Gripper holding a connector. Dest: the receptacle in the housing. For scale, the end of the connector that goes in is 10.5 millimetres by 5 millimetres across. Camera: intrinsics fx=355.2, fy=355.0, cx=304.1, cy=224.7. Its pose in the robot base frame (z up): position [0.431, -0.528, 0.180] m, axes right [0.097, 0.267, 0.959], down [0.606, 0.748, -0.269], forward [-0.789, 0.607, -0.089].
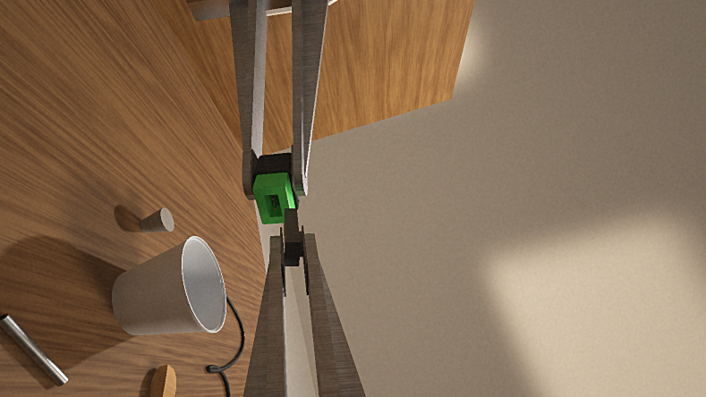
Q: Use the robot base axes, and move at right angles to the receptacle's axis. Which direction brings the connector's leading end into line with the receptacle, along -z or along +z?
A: -z
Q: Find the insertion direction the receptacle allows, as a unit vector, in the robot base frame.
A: [-0.99, 0.00, 0.16]
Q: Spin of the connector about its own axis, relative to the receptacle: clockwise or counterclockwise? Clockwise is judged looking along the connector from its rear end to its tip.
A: clockwise
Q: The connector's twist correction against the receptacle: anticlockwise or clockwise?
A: The twist correction is anticlockwise.
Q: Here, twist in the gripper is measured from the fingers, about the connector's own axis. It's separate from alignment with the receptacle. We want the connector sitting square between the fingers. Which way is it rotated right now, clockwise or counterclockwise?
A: Right now it's rotated clockwise, by 6°.
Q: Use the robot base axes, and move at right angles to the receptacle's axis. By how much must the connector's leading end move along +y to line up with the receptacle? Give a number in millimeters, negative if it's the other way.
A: -5.9
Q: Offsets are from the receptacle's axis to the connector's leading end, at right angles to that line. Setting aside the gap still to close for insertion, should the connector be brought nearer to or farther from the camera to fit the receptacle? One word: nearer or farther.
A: nearer
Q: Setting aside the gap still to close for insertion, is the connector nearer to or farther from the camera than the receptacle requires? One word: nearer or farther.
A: farther
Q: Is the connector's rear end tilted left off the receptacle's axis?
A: no
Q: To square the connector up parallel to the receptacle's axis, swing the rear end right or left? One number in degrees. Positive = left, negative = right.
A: 7
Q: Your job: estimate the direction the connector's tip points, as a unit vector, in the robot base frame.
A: [-1.00, -0.02, 0.03]
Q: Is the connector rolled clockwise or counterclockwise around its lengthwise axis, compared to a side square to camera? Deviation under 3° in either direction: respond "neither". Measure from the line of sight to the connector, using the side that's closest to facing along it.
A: clockwise
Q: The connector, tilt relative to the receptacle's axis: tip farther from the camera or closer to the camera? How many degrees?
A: farther, 2°
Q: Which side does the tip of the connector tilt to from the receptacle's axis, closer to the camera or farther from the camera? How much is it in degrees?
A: farther, 2°
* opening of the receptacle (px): (273, 206)
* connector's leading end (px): (290, 218)
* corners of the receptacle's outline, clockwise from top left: (263, 195), (277, 194), (282, 216), (269, 217)
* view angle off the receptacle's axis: 38°
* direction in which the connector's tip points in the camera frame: [-0.07, -0.63, 0.78]
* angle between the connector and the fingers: 0°
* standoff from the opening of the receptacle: 2.3 mm
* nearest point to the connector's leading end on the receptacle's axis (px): (272, 209)
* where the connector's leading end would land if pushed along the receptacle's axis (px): (290, 214)
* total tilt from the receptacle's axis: 8°
